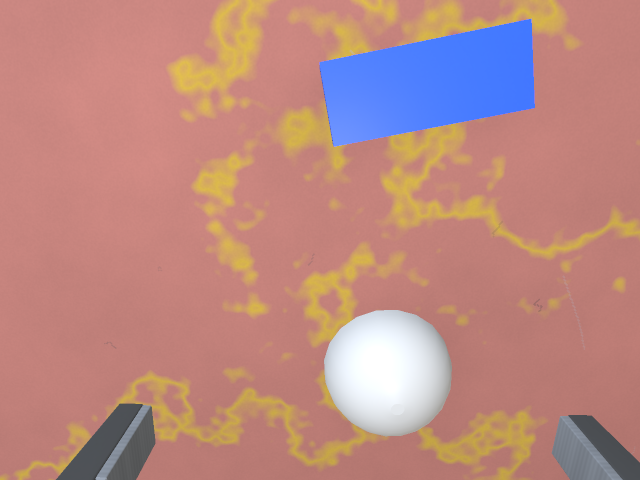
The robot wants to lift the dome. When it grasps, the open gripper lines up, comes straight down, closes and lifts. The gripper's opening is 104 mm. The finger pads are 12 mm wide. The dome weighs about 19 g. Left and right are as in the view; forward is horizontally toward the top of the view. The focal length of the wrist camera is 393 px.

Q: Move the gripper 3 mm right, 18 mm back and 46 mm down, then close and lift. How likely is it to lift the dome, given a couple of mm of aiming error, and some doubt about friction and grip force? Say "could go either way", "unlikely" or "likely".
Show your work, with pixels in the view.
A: Open fingertips: (216, 377) and (486, 384)
Their height above the table: 5 mm
Way in: clear.
The fingers overlap it by 19 mm from their tips.
Width at the pads: 47 mm
Once gripped, the pads press on it about 15° from head-on.
Weight: about 19 g
Center of mass: (390, 381), 3 mm horizontally from the middle of where it's gripped
The pads can hold that.
Answer: likely
